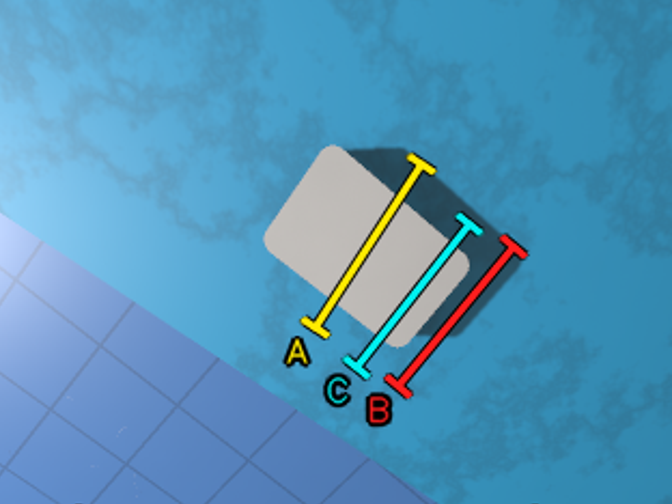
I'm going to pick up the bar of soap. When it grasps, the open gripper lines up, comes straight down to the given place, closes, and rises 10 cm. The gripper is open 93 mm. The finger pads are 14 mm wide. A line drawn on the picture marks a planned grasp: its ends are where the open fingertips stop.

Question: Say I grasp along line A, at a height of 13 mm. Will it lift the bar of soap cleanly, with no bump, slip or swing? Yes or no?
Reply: Yes
